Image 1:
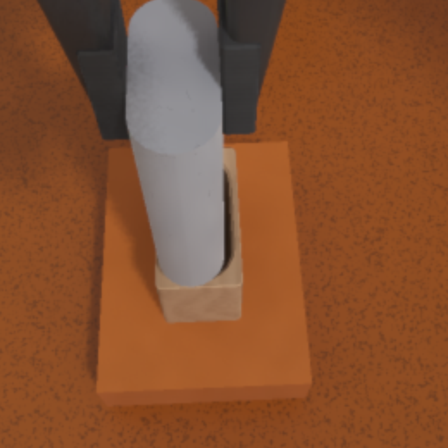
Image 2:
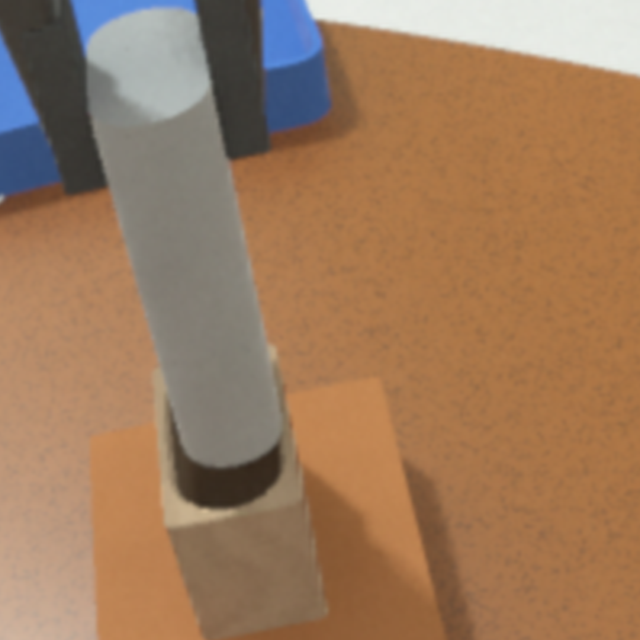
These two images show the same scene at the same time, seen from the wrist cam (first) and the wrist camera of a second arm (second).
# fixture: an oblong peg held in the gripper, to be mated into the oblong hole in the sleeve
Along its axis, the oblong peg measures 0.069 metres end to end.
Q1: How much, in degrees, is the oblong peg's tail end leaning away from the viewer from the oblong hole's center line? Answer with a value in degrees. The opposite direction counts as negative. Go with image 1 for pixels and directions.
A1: 0

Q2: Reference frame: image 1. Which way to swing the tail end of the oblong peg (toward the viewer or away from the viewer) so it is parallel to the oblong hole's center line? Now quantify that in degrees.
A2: 0°

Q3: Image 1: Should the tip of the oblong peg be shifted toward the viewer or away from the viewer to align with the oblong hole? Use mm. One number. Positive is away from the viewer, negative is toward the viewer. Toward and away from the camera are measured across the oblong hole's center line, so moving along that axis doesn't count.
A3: 4

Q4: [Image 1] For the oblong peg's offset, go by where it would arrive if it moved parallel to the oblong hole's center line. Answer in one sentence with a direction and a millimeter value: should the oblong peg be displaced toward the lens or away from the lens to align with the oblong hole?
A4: It should be displaced 4 mm away from the lens.

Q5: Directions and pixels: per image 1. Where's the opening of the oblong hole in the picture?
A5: [197, 213]

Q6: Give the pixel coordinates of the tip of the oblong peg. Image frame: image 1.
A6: [190, 221]

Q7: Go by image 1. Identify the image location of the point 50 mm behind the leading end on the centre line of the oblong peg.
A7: [179, 123]

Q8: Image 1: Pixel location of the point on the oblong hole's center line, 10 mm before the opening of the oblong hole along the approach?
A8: [196, 198]

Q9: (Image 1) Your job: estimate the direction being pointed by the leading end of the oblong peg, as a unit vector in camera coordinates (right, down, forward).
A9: [0.01, 0.51, 0.86]

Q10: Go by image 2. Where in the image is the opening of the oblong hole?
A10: [222, 429]

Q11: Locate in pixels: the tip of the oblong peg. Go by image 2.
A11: [226, 393]

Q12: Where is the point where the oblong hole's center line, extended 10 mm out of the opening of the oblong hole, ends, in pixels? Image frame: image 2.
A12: [211, 388]

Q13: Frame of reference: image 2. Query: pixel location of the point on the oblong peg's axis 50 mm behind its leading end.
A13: [170, 165]

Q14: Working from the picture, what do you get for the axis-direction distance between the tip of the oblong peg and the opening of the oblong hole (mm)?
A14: 5 mm

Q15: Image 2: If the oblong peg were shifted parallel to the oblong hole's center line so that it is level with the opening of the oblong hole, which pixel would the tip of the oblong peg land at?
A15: [230, 411]

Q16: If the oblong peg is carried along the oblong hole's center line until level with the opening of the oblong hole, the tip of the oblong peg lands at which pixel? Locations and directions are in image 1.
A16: [191, 228]

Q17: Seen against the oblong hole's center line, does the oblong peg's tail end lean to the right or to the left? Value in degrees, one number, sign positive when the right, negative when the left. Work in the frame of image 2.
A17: 0
